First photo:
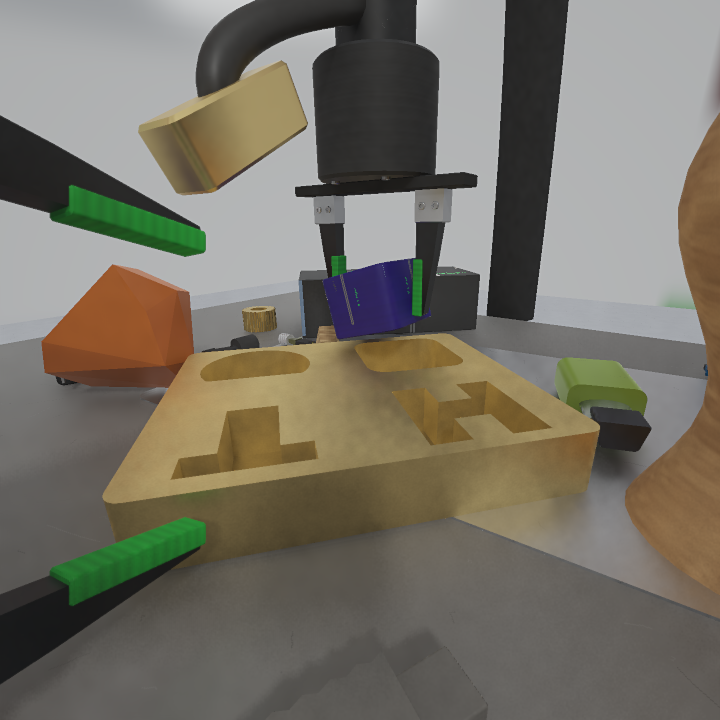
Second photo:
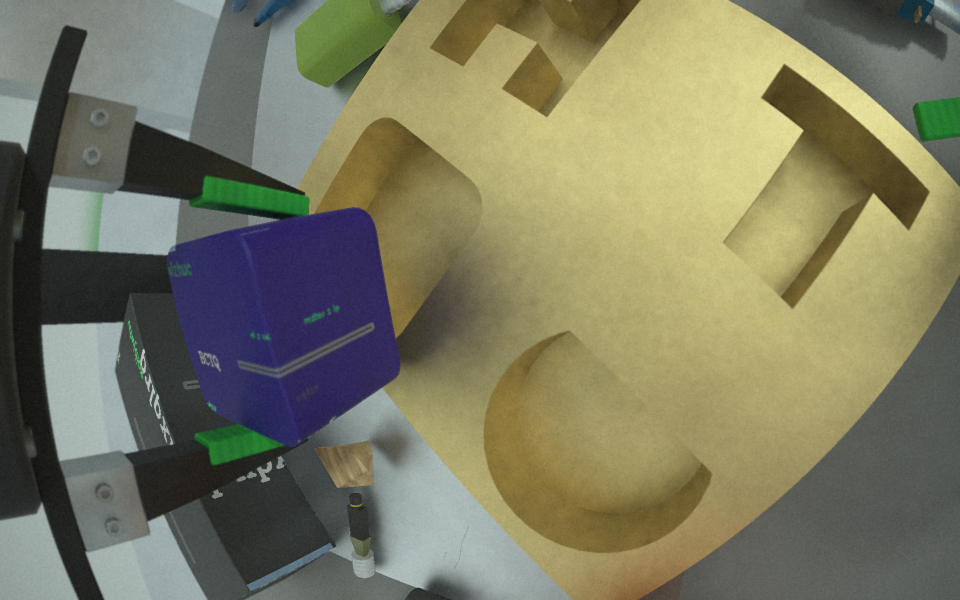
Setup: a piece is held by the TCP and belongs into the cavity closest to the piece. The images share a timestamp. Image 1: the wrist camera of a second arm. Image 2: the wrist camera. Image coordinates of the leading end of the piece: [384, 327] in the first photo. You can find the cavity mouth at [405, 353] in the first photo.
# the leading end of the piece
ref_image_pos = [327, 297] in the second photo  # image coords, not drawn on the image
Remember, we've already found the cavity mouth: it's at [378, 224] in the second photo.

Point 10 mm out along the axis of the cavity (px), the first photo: [405, 337]
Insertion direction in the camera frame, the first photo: [0.01, 0.94, 0.34]
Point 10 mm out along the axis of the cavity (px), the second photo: [355, 220]
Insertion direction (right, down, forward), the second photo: [0.48, 0.00, 0.88]
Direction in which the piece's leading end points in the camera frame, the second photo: [0.47, -0.27, 0.84]
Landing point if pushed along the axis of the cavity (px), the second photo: [352, 297]
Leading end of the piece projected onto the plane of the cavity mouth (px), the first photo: [384, 343]
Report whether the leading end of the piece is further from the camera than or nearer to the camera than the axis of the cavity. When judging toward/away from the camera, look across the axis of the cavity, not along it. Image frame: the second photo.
Further
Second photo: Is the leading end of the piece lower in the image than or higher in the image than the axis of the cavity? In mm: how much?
23.0 mm lower
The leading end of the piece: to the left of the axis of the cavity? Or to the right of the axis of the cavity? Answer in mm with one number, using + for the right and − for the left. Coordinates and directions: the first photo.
-13.2
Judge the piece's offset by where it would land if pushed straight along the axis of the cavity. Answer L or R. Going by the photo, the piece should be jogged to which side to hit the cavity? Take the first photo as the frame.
R
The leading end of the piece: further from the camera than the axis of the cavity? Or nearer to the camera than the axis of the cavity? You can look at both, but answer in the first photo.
Further
